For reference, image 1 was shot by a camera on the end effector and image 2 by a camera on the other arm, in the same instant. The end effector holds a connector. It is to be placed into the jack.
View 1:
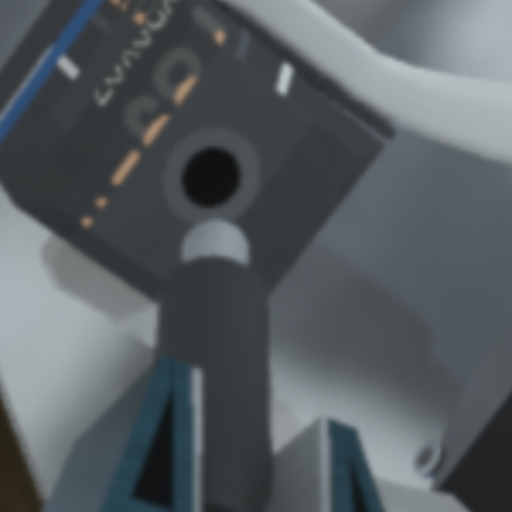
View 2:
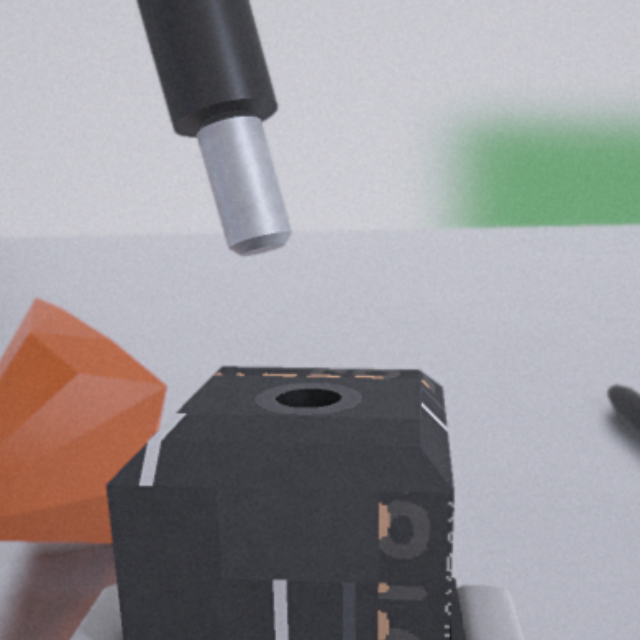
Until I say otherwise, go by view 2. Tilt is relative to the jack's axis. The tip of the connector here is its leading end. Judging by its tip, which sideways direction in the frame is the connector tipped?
Right
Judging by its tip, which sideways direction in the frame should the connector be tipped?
Left
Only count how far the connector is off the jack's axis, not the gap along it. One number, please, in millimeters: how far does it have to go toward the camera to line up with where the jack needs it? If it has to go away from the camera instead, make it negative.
+2.0 mm
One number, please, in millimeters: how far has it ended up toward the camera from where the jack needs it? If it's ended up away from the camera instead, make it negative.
-2.0 mm
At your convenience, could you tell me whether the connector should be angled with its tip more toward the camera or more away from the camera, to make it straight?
Away
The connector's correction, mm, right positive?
3.5 mm
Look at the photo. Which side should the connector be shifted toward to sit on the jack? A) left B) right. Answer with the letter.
B
